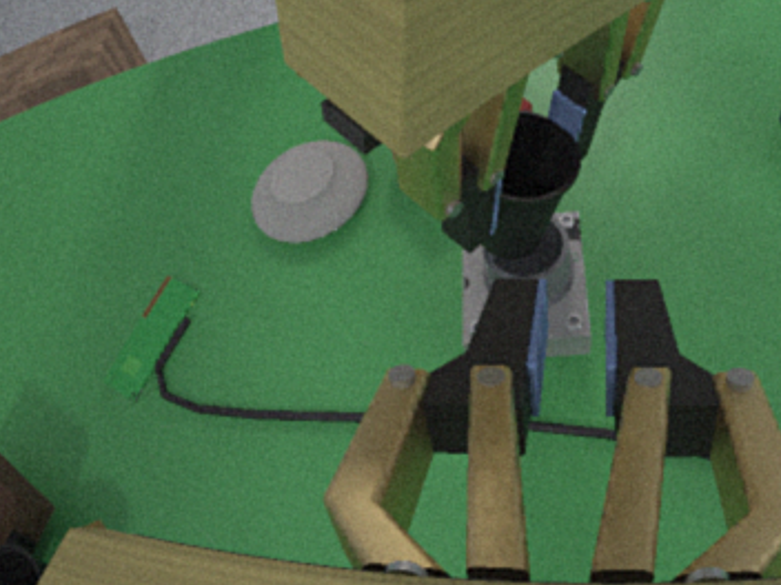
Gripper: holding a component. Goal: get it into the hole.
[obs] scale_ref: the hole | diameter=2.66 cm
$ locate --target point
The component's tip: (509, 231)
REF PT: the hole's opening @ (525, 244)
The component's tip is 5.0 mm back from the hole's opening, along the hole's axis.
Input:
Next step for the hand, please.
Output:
Swing the component's tail end 10° left, pivoting on its tip. Shift the component 5.0 mm right and 2.9 mm toward the camera. Then slide it straight in.
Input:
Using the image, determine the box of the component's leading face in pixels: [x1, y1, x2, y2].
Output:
[476, 205, 541, 259]
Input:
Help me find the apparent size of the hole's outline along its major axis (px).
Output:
75 px
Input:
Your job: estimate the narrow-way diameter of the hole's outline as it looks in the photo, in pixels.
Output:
63 px
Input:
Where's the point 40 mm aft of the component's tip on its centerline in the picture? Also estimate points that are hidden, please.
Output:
(521, 156)
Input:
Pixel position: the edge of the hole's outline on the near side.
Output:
(530, 276)
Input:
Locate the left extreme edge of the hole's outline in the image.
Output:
(488, 249)
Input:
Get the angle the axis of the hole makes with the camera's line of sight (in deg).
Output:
33°
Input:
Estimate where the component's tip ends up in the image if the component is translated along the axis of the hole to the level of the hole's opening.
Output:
(510, 239)
